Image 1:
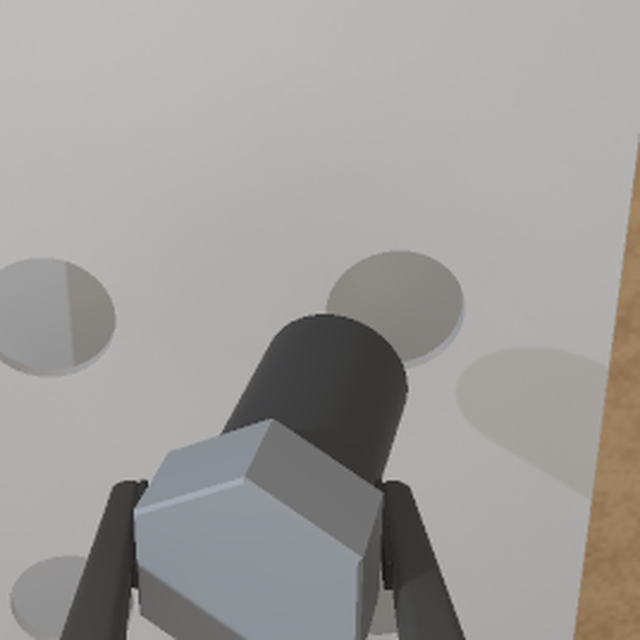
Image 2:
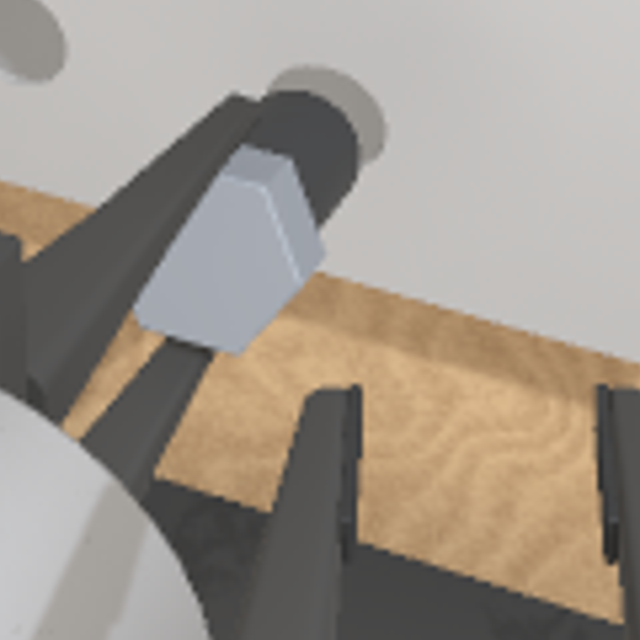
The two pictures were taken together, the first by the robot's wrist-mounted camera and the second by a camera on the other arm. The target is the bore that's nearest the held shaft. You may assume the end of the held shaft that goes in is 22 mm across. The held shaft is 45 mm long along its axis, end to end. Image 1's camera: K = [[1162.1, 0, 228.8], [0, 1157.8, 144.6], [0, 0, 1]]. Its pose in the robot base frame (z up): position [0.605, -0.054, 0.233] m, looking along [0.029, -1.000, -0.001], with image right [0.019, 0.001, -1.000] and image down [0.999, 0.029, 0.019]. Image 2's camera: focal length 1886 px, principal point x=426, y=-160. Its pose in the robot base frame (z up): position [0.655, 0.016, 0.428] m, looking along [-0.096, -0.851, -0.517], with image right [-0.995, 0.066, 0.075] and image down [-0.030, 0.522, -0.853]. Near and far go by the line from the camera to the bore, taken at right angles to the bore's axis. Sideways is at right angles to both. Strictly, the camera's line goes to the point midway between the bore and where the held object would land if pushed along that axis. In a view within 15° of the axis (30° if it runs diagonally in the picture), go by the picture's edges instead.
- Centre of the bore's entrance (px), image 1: x=395, y=312
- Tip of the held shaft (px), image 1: x=334, y=378
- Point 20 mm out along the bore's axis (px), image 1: x=413, y=379
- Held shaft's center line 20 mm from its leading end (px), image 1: x=300, y=458
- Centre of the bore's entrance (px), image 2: x=324, y=119
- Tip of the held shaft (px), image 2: x=297, y=152
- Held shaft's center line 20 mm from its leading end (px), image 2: x=258, y=195
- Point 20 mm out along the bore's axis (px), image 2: x=284, y=187
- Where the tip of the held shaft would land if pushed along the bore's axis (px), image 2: x=346, y=69
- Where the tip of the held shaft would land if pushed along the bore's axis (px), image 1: x=321, y=296
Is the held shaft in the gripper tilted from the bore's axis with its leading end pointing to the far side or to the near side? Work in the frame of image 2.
Far side
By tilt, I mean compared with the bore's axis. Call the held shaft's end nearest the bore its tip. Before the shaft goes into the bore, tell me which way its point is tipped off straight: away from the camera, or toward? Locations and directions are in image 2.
Away
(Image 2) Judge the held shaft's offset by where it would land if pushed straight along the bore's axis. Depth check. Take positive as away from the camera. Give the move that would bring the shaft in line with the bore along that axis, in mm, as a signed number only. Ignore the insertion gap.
+13.0
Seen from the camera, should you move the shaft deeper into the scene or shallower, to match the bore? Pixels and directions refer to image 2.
Deeper
